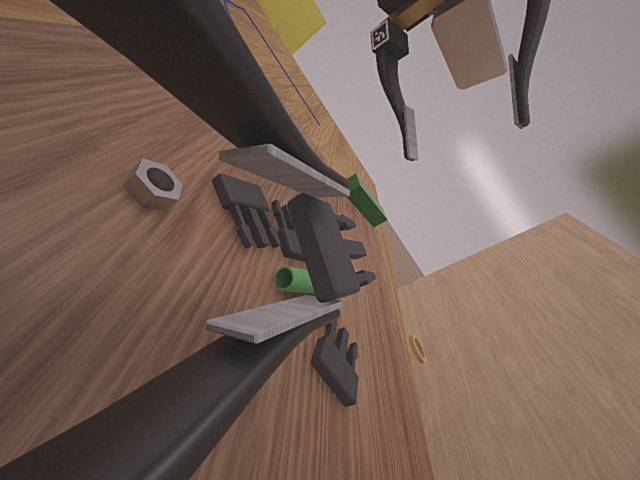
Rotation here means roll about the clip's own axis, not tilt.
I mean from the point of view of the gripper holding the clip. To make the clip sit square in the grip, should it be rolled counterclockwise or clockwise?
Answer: clockwise

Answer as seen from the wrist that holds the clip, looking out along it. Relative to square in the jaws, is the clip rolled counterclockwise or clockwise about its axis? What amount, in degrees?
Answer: counterclockwise, 26 degrees

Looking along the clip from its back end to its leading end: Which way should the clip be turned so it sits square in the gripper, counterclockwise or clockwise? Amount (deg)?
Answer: clockwise, 26 degrees
